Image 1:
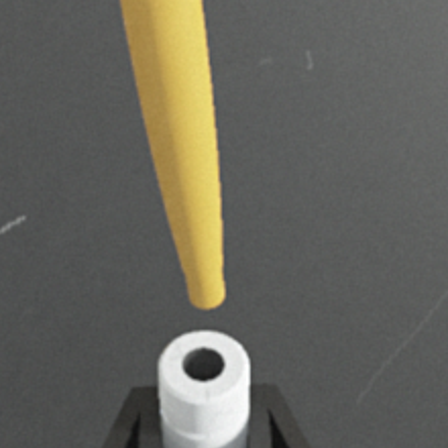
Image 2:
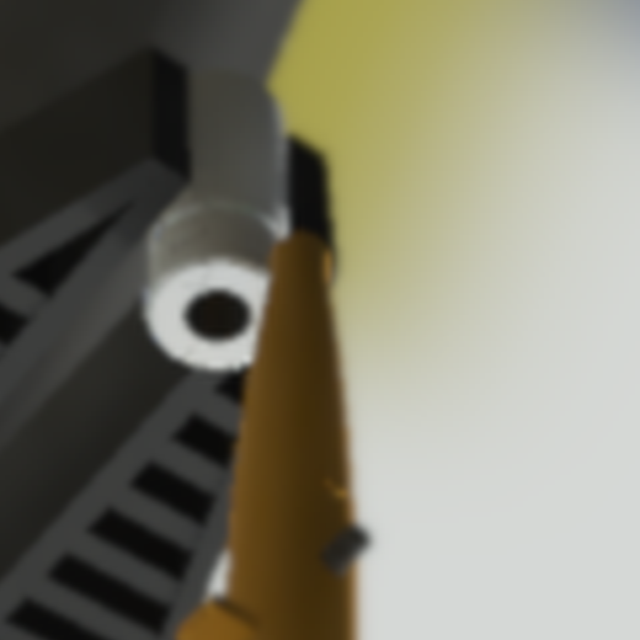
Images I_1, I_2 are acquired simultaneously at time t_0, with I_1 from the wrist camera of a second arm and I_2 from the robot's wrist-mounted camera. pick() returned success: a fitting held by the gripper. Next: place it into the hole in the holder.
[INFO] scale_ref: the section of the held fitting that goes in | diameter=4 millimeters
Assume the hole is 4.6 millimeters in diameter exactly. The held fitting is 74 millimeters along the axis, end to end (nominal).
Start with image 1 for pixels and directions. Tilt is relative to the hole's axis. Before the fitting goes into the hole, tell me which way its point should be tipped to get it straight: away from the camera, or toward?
Away
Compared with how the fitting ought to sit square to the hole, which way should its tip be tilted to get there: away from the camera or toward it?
Away from the camera
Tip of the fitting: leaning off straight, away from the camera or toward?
Toward
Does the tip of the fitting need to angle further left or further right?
Further left
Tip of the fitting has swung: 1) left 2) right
2
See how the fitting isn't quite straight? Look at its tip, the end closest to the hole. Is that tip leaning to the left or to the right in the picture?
Right
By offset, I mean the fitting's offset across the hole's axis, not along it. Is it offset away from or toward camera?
Away
